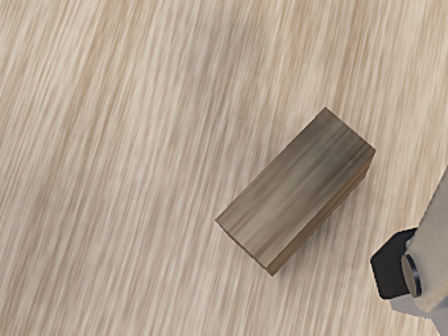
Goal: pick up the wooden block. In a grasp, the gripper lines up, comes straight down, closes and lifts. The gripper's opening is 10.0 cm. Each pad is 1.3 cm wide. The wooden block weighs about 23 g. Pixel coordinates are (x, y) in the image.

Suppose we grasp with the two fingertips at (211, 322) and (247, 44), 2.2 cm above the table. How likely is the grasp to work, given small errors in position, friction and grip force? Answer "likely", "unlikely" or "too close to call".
unlikely
